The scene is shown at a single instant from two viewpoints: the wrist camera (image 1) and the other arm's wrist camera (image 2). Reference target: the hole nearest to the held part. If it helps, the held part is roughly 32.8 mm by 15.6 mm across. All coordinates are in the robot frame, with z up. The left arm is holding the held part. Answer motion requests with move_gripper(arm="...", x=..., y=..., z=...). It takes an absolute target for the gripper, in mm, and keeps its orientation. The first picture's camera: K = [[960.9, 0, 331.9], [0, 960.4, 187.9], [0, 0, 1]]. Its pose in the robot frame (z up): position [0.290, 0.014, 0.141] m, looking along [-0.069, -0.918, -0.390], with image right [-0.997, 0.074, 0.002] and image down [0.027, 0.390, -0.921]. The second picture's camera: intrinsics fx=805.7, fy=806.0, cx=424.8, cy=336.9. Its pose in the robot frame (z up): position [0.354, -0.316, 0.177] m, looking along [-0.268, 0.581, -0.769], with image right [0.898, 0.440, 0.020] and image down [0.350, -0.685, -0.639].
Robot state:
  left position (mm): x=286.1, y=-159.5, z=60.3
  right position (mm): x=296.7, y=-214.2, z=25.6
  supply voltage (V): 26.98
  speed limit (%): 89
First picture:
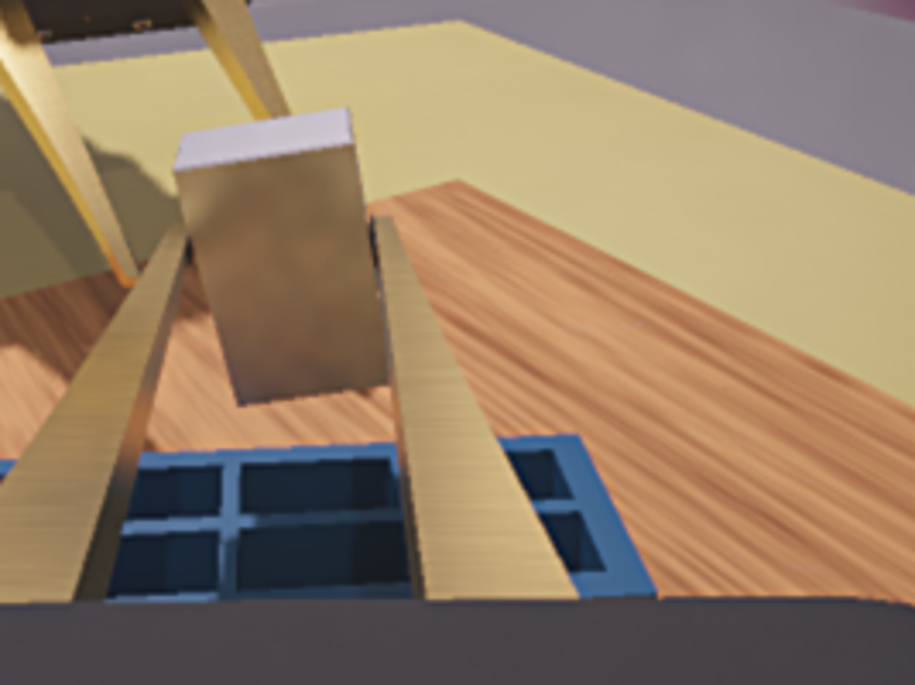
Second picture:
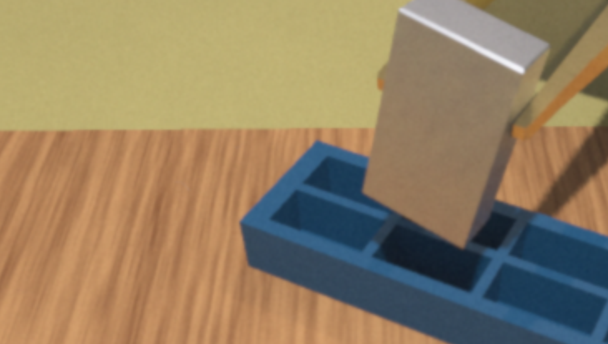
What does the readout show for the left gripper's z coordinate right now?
60.3
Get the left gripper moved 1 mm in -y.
move_gripper(arm="left", x=286.1, y=-160.5, z=60.3)
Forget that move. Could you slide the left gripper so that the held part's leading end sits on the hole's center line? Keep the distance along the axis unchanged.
move_gripper(arm="left", x=286.1, y=-154.0, z=60.3)
